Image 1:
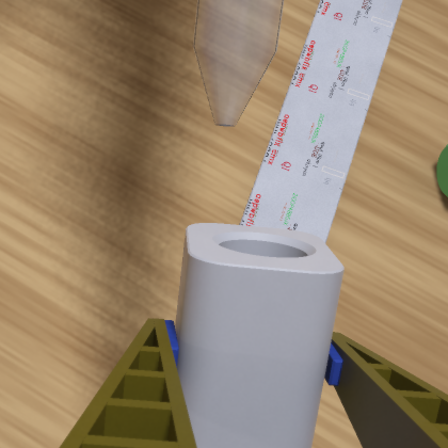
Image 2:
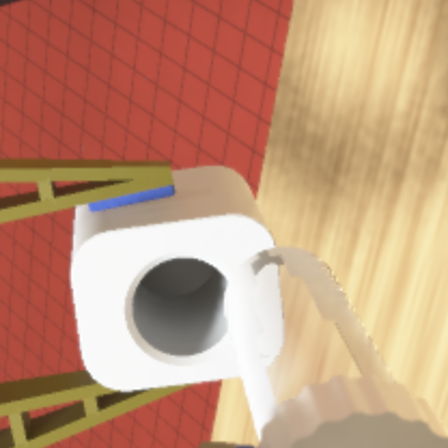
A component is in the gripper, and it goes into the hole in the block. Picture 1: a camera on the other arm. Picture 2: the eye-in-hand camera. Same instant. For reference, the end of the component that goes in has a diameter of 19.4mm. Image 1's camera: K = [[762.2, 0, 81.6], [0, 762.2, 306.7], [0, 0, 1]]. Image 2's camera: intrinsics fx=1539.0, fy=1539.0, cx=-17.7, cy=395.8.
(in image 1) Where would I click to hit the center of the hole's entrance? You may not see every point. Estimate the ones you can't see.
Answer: (263,244)

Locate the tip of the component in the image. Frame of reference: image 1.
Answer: (225,125)

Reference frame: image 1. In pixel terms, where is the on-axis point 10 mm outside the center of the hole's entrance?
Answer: (269,201)

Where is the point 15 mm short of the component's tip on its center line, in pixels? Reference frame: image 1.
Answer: (233,60)

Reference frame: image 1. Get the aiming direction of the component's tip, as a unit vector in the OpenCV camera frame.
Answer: [-0.06, 0.94, 0.33]

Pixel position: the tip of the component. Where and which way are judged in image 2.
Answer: (271,277)

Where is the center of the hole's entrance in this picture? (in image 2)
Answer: (183,309)

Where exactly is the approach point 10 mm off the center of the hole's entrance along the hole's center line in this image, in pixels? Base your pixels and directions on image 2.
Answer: (186,323)

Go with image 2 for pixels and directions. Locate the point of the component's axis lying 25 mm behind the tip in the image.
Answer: (287,314)

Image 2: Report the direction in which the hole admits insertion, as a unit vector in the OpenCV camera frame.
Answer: [0.07, -0.32, 0.94]

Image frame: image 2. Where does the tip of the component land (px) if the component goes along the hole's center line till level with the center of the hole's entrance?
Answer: (258,245)

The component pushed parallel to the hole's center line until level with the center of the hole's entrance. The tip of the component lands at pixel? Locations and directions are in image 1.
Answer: (212,225)

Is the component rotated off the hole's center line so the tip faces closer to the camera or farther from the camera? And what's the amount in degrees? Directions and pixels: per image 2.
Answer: 0 deg

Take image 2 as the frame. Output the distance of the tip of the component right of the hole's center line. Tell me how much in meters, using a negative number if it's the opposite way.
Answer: 0.0173

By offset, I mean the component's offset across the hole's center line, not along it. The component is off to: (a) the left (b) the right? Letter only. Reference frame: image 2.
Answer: b

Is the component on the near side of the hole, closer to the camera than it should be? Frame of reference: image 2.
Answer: Yes

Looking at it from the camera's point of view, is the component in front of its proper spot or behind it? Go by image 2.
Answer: front
